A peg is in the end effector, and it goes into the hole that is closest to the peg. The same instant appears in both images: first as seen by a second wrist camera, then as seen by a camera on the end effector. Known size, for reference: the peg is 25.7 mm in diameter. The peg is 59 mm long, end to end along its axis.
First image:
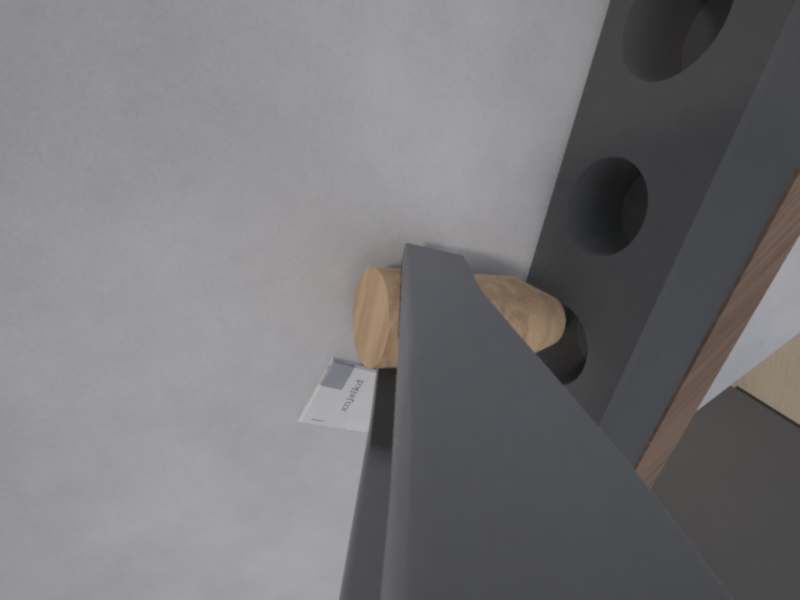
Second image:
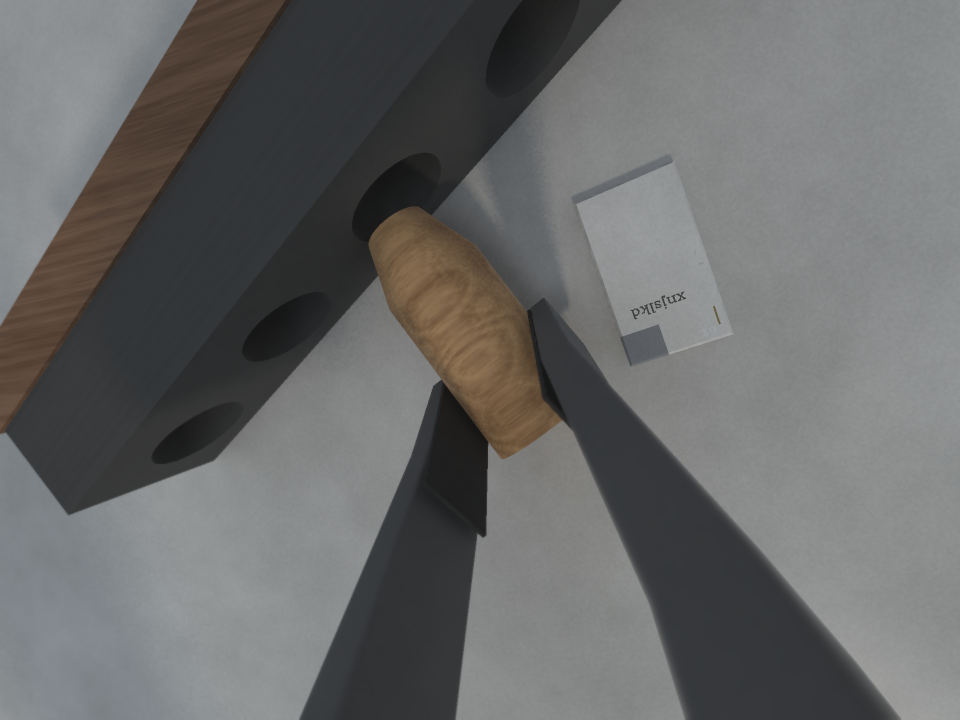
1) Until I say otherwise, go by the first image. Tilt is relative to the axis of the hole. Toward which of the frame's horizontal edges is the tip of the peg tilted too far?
Toward the bottom edge
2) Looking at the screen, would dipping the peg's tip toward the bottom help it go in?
No
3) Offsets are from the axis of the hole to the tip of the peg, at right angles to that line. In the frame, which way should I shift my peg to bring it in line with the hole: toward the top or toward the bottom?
bottom
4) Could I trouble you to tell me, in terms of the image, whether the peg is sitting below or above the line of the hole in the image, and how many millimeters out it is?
Above, 7.3 mm
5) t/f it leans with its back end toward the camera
true
